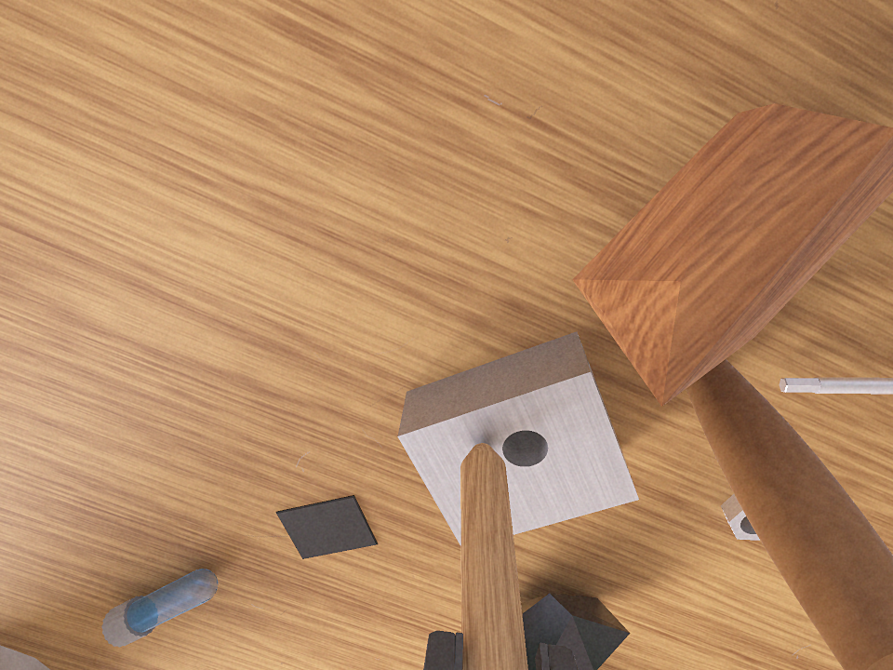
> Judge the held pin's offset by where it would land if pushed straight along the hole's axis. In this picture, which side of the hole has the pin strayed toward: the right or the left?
It has strayed toward the left.

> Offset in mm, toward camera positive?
1.4 mm

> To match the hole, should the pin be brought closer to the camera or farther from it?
Farther

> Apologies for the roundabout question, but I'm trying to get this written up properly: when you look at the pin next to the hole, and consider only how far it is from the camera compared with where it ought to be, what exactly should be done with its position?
Move it farther from the camera

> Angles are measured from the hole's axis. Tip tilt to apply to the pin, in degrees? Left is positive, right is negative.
-2°
